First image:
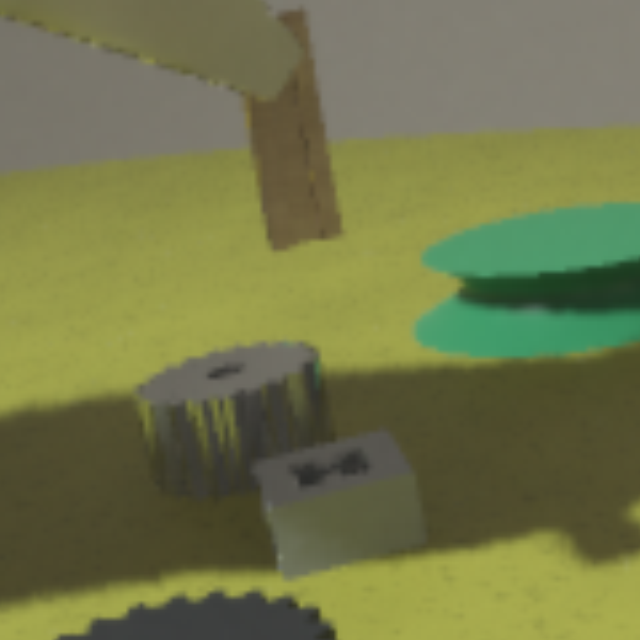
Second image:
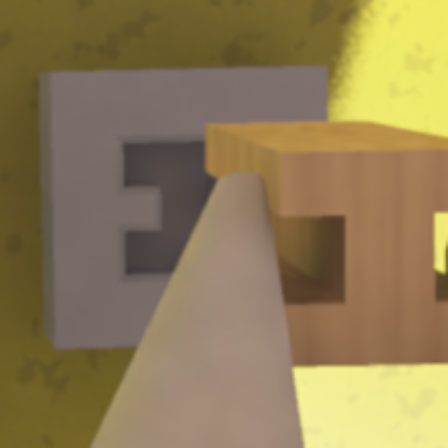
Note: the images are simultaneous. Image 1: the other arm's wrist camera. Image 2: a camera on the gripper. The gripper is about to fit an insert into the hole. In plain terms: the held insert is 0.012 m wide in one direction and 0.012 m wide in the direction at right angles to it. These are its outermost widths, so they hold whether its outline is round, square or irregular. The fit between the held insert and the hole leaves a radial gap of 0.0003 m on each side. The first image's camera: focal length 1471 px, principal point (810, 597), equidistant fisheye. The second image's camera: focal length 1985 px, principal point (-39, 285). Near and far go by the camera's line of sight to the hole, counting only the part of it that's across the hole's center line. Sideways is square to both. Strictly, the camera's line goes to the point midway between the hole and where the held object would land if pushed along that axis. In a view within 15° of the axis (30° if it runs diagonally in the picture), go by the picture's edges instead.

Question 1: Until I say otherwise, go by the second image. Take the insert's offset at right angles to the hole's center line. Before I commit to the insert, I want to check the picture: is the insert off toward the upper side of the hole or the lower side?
It's off toward the upper side in the picture.

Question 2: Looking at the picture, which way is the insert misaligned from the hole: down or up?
Up

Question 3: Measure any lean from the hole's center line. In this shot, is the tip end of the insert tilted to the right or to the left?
It's tilted to the right.

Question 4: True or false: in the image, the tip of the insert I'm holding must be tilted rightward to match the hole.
False

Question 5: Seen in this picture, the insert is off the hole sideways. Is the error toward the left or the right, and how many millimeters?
Toward the right, 1 mm

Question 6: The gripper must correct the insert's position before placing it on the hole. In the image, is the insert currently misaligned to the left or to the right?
To the right

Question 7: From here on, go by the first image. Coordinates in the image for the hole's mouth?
(329, 466)

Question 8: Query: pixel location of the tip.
(305, 240)

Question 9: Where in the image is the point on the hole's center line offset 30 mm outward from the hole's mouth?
(298, 307)

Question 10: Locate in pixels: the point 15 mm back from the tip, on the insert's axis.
(289, 155)

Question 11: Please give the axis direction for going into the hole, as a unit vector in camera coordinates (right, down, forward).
[0.07, 0.89, 0.45]

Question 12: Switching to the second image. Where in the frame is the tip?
(286, 202)

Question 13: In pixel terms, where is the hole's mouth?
(190, 207)

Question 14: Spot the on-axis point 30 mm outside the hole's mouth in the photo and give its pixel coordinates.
(248, 233)

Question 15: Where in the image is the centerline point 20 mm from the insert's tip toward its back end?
(331, 226)

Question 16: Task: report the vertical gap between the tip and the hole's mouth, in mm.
42

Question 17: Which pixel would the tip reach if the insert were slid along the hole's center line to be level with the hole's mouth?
(198, 174)

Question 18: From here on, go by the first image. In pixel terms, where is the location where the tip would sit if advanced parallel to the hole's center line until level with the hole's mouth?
(347, 463)

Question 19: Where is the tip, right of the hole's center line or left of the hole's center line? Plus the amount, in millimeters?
3 mm right
